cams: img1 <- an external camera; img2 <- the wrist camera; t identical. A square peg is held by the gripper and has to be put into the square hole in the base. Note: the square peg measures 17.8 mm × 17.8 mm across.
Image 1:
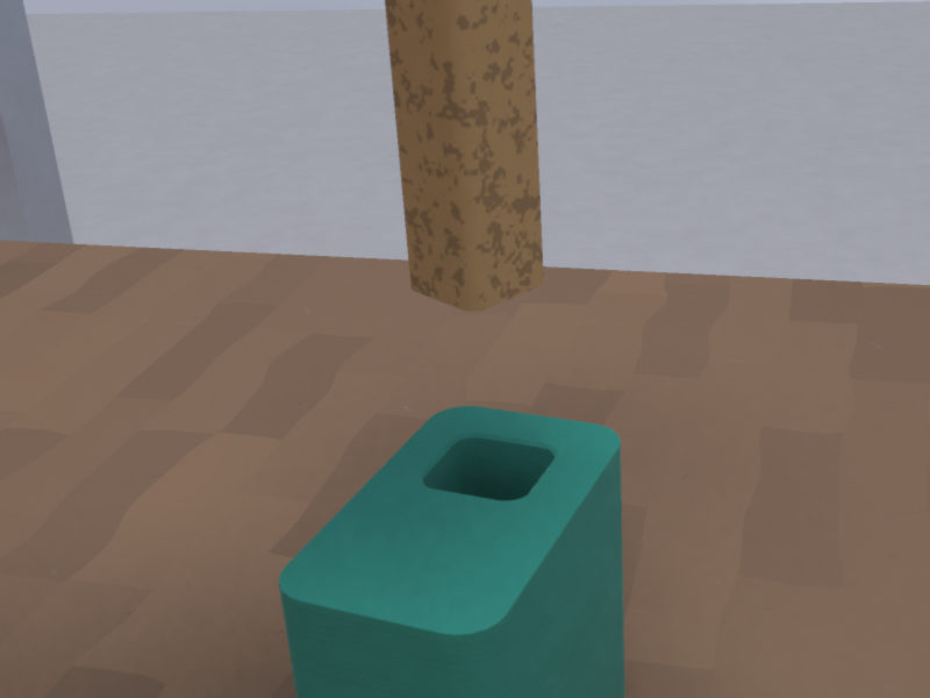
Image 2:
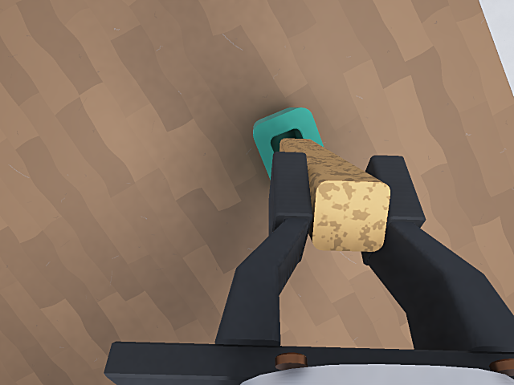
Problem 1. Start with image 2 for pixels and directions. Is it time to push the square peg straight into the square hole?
No. Roll the square peg 24° anticlockwise, as seen from its tail end. Then push it straight in.
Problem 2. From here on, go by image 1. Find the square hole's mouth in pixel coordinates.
(489,465)
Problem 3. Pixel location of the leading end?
(477,284)
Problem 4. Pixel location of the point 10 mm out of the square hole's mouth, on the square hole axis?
(485,416)
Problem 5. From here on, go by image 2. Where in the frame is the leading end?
(296,155)
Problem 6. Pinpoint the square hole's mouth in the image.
(289,147)
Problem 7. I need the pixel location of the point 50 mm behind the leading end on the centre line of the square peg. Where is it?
(312,174)
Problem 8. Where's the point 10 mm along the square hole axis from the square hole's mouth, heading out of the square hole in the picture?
(291,149)
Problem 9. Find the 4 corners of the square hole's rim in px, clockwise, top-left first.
(268,139), (298,126), (310,156), (280,168)
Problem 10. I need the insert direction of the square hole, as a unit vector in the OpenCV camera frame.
[-0.01, -0.24, 0.97]
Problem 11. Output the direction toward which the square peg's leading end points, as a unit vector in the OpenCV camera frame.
[-0.02, -0.25, 0.97]
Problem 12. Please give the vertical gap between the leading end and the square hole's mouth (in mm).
35.6 mm
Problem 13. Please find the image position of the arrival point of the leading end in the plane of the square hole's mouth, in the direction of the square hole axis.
(289,147)
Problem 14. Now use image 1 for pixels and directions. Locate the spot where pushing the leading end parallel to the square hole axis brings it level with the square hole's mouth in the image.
(489,464)
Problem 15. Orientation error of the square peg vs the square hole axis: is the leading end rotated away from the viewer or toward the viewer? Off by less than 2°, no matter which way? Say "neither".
neither
